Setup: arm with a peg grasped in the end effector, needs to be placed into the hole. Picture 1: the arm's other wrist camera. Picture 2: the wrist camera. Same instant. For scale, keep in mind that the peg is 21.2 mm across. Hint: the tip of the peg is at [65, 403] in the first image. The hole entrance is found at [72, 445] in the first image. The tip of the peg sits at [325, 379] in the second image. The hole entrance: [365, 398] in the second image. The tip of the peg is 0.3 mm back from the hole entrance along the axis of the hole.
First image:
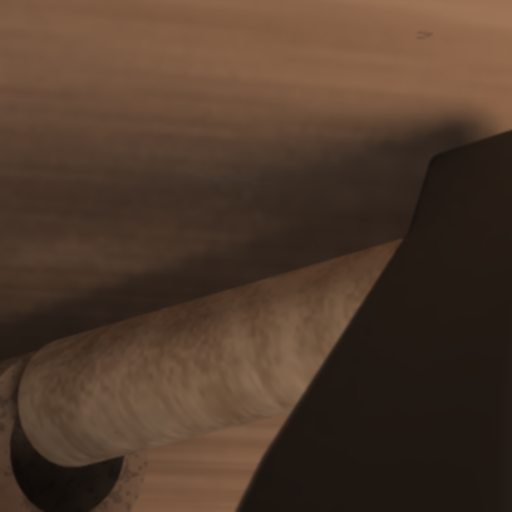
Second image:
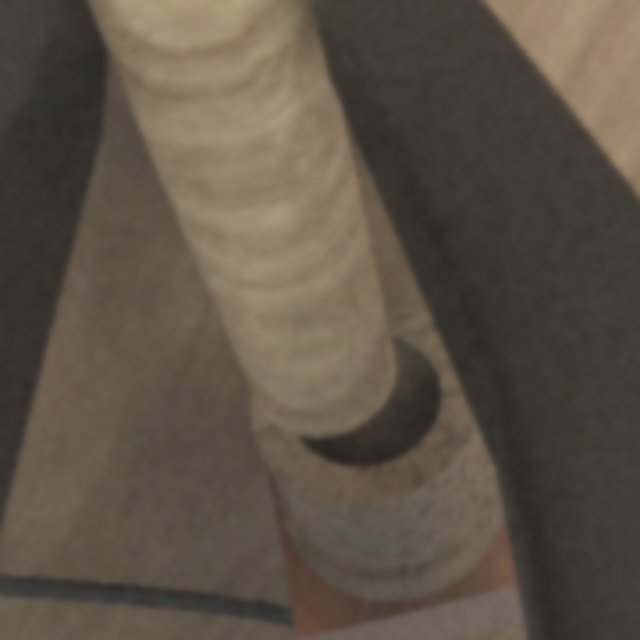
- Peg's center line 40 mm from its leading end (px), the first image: [278, 345]
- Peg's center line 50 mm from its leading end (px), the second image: [260, 175]
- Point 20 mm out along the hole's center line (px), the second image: [344, 331]
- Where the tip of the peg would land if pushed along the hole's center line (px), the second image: [325, 379]
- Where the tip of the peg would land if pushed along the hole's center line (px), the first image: [64, 404]
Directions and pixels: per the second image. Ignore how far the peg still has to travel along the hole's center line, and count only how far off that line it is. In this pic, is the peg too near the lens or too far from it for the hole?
Too far
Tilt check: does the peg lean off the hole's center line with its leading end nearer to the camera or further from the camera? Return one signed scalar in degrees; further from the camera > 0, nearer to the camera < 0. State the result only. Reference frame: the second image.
0.4
